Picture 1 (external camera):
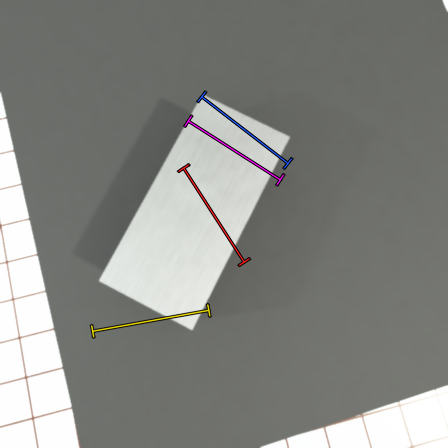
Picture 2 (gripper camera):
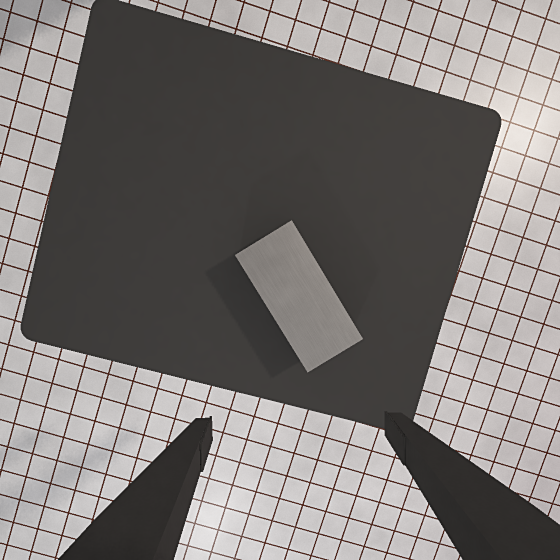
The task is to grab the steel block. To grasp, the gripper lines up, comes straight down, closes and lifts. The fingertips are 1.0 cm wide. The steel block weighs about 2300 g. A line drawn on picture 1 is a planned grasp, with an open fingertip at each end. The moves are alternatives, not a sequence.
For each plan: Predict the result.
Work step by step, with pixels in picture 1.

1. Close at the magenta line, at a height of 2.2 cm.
Open fingertips: [188, 121] and [280, 179]
Way in: clear.
The fingers overlap it by 2.0 cm from their tips.
Width at the pads: 5.8 cm
Once gripped, the pads press on it about 5° from head-on.
Weight: about 2300 g
Center of mass: [199, 212], 4.5 cm horizontally from the middle of where it's gripped
That's more twist than the pads can resist.
Answer: It swings in the fingers, since they grip too far from its center of mass.

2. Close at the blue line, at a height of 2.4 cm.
Open fingertips: [201, 96] and [288, 163]
Way in: clear.
The fingers overlap it by 1.7 cm from their tips.
They meet a corner or a slope.
That's too steep for friction to hold.
Answer: It slips out as the fingers close.
